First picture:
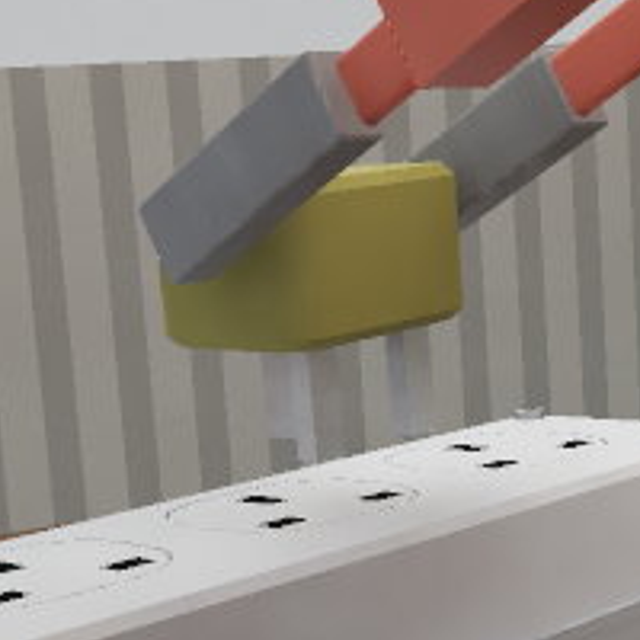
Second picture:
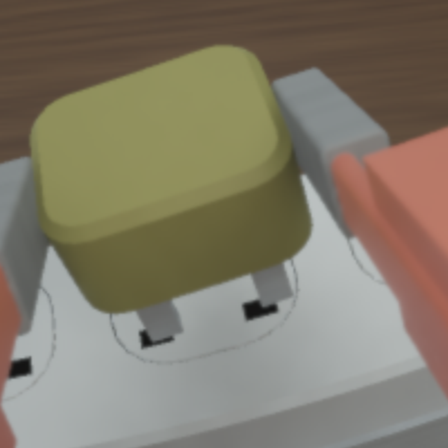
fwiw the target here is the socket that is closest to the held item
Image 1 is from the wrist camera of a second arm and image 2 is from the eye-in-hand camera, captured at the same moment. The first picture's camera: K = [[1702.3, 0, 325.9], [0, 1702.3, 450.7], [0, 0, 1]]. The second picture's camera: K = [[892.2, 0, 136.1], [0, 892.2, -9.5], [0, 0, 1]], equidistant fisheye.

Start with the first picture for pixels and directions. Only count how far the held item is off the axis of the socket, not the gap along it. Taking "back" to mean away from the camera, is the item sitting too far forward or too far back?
too far forward

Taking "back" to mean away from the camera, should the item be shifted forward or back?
back

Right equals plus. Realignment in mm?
-6 mm

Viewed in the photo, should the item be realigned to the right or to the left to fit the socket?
Left
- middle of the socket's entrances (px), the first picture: (292, 503)
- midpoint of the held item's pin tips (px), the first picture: (326, 442)
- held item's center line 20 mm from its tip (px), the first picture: (316, 321)
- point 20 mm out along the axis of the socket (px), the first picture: (282, 384)
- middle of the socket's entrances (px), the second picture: (200, 286)
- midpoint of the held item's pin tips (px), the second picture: (211, 275)
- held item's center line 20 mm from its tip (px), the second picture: (185, 215)
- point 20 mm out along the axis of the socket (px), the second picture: (178, 229)
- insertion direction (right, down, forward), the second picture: [0.26, 0.79, 0.55]
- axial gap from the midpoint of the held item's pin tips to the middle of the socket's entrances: 10 mm
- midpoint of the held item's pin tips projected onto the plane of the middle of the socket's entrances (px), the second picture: (221, 303)
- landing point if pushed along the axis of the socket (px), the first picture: (331, 502)

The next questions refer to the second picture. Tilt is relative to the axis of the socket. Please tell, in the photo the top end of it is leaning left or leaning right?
left

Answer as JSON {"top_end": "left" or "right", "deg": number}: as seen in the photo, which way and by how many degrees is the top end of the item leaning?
{"top_end": "left", "deg": 2}
